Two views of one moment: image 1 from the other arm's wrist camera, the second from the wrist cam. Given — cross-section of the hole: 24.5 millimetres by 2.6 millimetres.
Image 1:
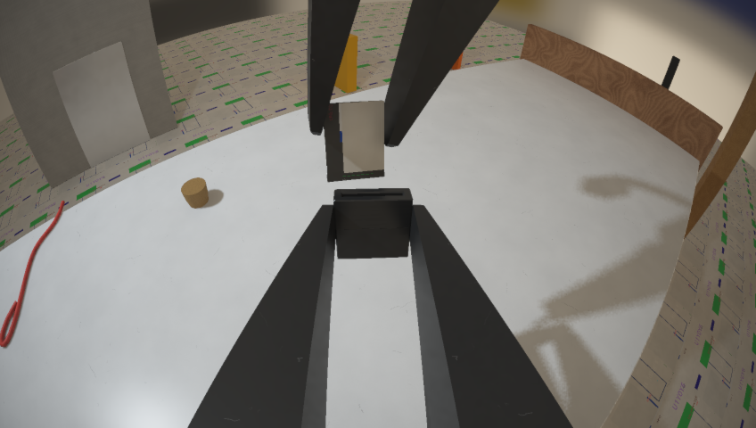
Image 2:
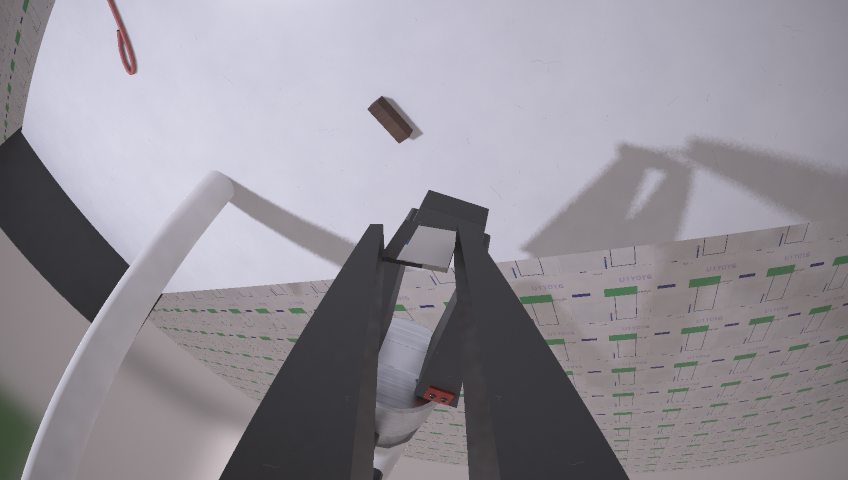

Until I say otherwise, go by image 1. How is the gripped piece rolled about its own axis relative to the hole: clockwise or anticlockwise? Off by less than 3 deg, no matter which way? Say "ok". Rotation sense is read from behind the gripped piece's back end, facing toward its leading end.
Anticlockwise

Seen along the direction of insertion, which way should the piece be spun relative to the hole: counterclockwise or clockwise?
It should be spun clockwise.

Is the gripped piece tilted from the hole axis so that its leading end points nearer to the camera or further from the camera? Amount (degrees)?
8 deg nearer

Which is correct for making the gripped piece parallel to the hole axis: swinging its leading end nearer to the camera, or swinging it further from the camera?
Further

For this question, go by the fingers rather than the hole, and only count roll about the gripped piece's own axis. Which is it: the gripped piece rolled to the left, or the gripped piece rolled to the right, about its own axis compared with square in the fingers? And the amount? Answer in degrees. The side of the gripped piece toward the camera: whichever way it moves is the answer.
3 deg left

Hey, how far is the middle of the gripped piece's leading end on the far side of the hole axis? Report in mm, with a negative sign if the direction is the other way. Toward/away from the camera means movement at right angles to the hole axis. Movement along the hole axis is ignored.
+7

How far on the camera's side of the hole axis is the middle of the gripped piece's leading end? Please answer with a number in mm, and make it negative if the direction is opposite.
-7
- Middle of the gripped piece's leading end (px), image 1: (355, 178)
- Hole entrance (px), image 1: (372, 193)
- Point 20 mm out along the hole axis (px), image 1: (373, 147)
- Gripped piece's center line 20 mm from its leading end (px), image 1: (354, 131)
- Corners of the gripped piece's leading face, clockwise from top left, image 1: (327, 180), (383, 175), (384, 176), (327, 182)
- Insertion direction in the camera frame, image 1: [-0.03, 0.82, 0.57]
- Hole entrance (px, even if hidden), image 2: (444, 241)
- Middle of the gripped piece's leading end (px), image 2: (432, 226)
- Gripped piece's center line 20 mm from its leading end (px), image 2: (421, 248)
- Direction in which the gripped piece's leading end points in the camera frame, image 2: [0.21, -0.46, 0.86]
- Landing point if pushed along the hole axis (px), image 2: (433, 222)
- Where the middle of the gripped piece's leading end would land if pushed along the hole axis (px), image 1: (356, 185)

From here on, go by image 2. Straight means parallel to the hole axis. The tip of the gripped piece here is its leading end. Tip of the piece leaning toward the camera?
No

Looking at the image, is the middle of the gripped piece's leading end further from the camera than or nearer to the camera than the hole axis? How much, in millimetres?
7 mm nearer

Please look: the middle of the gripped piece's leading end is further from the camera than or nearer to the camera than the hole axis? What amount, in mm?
7 mm nearer
